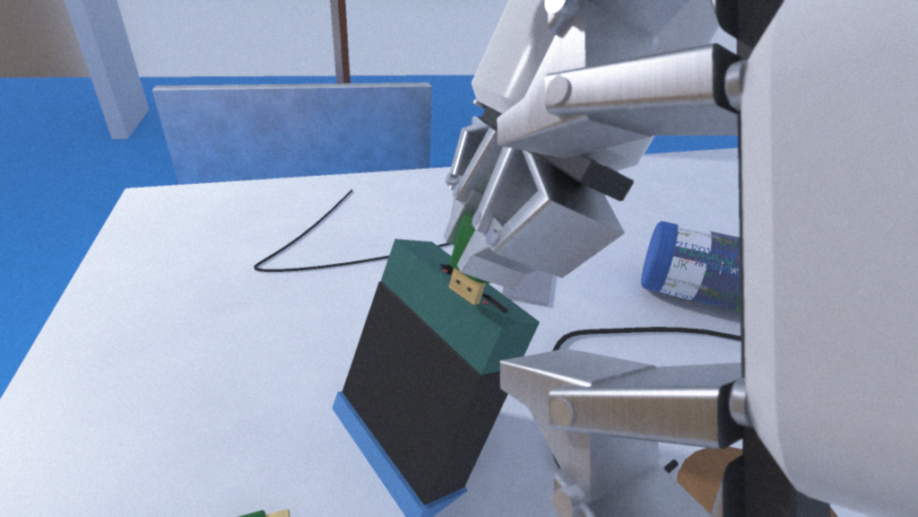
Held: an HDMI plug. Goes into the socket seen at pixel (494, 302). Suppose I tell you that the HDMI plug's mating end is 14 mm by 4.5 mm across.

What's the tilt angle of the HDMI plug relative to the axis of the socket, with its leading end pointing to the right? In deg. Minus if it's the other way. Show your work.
Leading end at [465, 295]
10 mm back along its center line: [472, 270]
If it were straight, that would be at [475, 271]
The difference has a component of 2.7 px to the left
At about 2.81 px/mm, that's 2.7 / 2.81 = 1.0 mm
Its rear end leans asin(1.0 / 10) = 6° that way, so its leading end points to the right
Final answer: +6
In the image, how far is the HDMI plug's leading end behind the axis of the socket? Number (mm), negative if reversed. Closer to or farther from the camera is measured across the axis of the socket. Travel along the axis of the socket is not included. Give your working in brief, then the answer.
Leading end at [465, 295], socket at [494, 302]
Gap along the axis ≈ 2.8 mm
Pushed straight in, it lands at [462, 302]
Its miss has a component of 12.4 px toward the viewer
Scale that way ≈ 0.98 px/mm
Offset = 12.4 / 0.98 = 12.7 mm
Final answer: -12.7
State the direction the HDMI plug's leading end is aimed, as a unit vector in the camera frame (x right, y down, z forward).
[-0.26, 0.92, 0.30]
